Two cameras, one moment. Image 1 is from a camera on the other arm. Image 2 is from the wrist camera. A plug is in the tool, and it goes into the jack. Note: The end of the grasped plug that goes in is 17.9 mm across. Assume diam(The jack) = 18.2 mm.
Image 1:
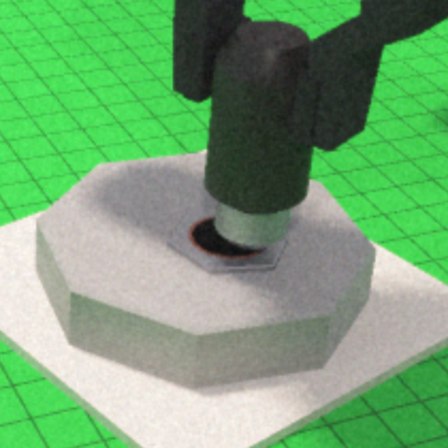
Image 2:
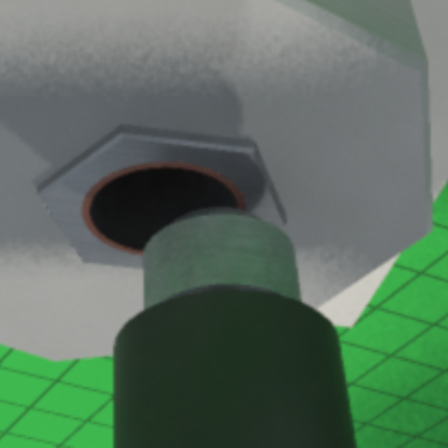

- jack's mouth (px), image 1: (228, 236)
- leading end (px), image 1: (250, 235)
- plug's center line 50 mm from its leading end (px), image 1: (271, 47)
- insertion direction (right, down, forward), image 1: [-0.04, 0.86, 0.51]
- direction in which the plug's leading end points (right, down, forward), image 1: [-0.04, 0.86, 0.51]
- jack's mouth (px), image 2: (163, 211)
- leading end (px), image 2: (217, 237)
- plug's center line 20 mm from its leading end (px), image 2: (230, 403)
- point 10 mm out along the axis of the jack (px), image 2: (166, 286)
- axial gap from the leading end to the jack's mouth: 3.4 mm
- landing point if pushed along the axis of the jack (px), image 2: (215, 213)
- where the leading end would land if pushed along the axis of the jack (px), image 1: (249, 247)
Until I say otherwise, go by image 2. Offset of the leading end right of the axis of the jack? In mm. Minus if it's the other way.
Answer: +6.3
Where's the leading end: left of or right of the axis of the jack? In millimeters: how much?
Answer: right, 6.3 mm
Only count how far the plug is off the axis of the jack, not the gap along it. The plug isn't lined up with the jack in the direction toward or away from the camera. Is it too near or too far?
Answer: Too far
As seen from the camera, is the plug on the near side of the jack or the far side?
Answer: far
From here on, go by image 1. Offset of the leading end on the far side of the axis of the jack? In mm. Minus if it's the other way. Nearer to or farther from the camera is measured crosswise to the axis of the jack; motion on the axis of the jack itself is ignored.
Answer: -3.7
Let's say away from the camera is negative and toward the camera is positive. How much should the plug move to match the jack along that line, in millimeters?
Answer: -3.7 mm
